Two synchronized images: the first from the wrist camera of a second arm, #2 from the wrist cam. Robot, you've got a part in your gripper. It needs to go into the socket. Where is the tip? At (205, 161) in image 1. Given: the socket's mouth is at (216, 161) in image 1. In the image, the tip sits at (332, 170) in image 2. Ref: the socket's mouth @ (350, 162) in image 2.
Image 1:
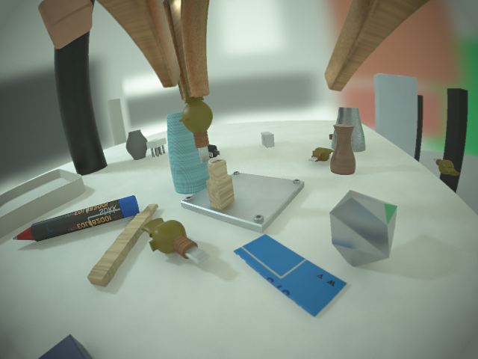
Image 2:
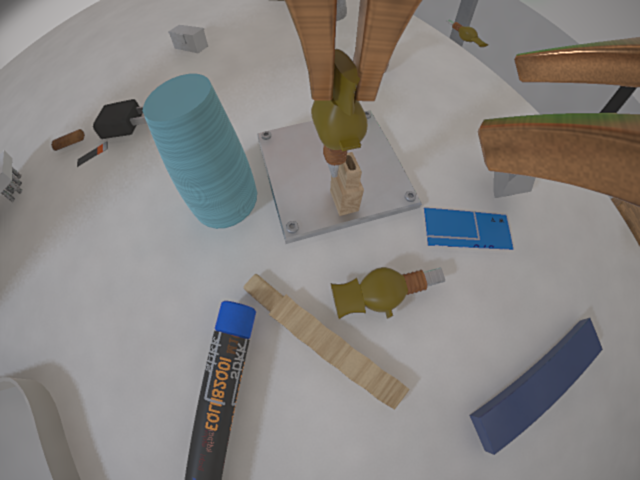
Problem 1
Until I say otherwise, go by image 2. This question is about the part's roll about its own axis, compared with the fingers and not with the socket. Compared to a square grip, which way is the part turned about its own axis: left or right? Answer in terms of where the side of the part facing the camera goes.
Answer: right
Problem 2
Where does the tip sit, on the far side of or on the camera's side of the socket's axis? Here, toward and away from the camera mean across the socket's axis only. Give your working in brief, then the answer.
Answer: Image 2: tip at (332, 170), socket at (350, 162)
Image 1: tip at (205, 161), socket at (216, 161)
Let g be the gap along the axis, d the offset away from image 2's camera, and s the offset to the right in image 2
s ≈ -7.2 mm
In image 2 it looks -4.5 mm out along the axis: 0.62 g + 0.78 d + 0.03 s = -4.5
In image 1 it looks 1.4 mm out along the axis: 0.97 g + 0.1 d - 0.23 s = 1.4
Solving: g = 0.3 mm, d = -5.8 mm
Answer: camera's side
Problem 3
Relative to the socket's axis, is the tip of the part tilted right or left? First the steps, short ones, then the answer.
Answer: Tip at (332, 170)
50 mm back along its center line: (343, 80)
If it were straight, that would be at (339, 75)
The difference has a component of 5.2 px right
At about 3.32 px/mm, that's 5.2 / 3.32 = 1.6 mm
Its top leans asin(1.6 / 50) = 2° that way, so its tip points left
Answer: left
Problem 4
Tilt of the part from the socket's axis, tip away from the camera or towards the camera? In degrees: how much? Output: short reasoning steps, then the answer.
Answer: Tip at (332, 170)
50 mm back along its center line: (343, 80)
If it were straight, that would be at (339, 75)
The difference has a component of 4.4 px towards the camera
At about 1.84 px/mm, that's 4.4 / 1.84 = 2.4 mm
Its top leans asin(2.4 / 50) = 3° that way, so its tip points away from the camera
Answer: away, 3°
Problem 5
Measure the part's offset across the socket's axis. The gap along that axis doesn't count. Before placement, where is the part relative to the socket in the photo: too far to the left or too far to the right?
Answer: It's too far to the left.
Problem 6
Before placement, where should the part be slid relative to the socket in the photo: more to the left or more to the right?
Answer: It should be slid more to the right.
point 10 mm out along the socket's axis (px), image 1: (214, 147)
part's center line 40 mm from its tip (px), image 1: (195, 106)
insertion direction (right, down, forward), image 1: [0.10, 0.93, 0.35]
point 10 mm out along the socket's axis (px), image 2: (352, 148)
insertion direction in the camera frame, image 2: [-0.01, 0.40, 0.92]
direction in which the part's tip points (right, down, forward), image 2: [-0.03, 0.35, 0.94]
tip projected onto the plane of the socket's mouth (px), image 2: (332, 170)
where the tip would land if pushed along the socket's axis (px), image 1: (205, 161)
